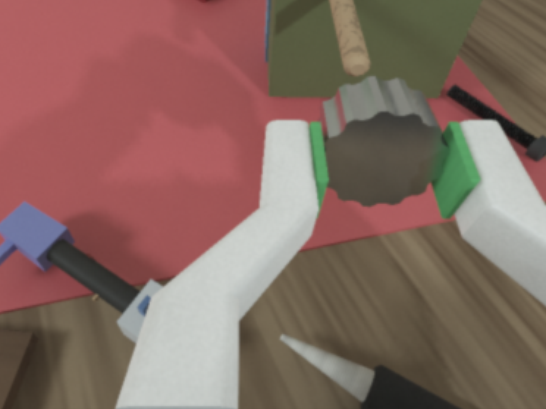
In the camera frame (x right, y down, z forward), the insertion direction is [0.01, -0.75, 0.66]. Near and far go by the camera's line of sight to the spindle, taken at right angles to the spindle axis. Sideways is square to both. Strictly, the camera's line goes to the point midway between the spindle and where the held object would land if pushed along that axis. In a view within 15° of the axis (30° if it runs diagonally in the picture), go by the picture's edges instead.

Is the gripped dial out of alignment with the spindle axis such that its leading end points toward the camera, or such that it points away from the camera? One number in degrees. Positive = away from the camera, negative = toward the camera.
10

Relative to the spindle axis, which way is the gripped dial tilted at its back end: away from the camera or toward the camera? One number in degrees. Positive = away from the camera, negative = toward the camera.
-10

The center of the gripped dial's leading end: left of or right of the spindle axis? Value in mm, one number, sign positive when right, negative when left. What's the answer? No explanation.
-0.1
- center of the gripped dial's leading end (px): (371, 125)
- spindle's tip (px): (357, 69)
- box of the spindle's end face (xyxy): [350, 64, 365, 75]
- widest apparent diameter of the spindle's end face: 15 px
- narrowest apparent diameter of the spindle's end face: 11 px
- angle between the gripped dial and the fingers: 14°
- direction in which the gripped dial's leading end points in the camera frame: [0.05, -0.62, 0.78]
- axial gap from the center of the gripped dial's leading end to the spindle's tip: 20.3 mm
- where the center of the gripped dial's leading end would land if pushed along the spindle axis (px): (357, 69)
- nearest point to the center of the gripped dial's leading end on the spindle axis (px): (371, 125)
